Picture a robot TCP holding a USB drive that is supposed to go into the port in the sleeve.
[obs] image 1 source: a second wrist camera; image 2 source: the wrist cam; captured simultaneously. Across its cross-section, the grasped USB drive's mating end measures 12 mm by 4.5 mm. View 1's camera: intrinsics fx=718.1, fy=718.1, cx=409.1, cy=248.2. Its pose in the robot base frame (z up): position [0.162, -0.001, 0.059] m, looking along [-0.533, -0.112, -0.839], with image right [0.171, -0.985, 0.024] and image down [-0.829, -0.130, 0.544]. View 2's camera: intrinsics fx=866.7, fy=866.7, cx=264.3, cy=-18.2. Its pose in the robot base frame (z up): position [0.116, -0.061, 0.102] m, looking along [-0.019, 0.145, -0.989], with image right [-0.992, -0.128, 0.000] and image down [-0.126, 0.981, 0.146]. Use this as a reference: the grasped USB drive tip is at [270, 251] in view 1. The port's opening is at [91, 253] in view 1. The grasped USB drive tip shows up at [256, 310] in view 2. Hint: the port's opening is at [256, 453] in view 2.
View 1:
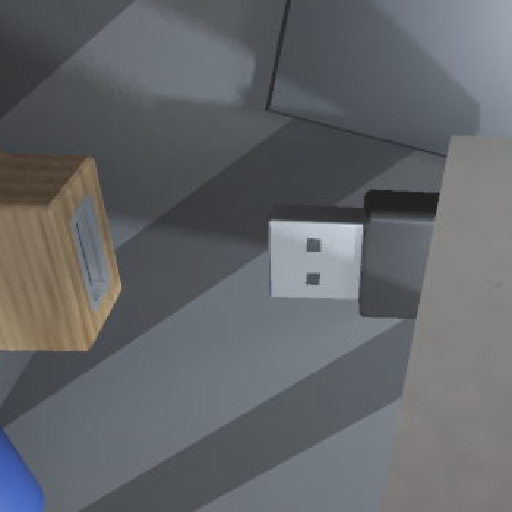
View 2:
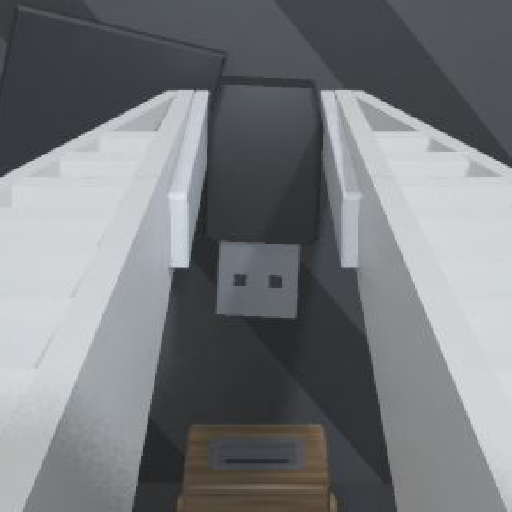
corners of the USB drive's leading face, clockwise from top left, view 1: [271, 202], [272, 278], [269, 298], [268, 220]
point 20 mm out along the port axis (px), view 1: [249, 257]
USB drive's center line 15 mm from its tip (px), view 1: [384, 255]
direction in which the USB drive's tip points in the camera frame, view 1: [-0.99, -0.04, -0.11]
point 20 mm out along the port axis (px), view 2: [256, 331]
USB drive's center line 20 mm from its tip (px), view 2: [262, 181]
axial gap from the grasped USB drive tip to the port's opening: 22.5 mm
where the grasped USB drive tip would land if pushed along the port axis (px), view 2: [256, 446]
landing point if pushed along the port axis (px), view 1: [95, 247]
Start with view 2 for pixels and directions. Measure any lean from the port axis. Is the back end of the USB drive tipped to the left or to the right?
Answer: right
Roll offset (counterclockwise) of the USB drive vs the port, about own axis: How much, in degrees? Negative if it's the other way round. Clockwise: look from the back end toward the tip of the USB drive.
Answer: 0
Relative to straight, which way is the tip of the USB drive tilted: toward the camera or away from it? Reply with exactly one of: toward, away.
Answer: toward
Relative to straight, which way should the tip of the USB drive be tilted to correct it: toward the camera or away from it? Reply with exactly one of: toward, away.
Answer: away
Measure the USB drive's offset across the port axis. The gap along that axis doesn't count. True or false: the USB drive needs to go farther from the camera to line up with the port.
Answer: False
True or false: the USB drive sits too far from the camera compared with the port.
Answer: True
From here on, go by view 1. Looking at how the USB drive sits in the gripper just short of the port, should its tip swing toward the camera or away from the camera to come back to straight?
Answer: Its tip should swing 4° away from the camera.
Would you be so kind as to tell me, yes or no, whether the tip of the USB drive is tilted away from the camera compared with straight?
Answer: No
